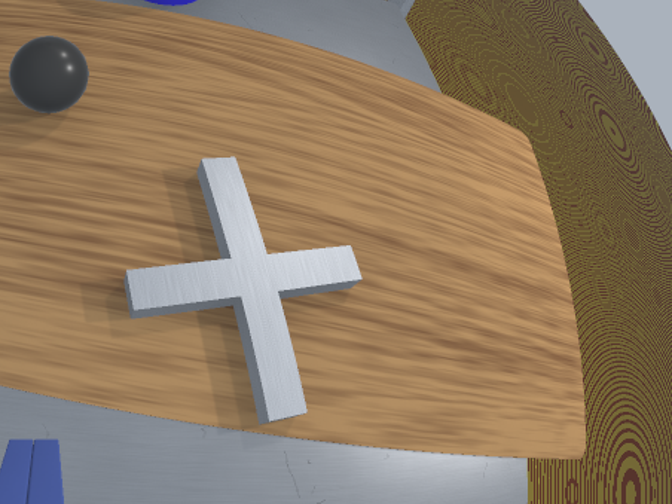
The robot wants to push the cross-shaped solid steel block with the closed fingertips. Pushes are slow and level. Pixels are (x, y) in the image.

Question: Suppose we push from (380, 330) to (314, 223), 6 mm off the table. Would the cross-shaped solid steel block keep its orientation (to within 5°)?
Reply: No
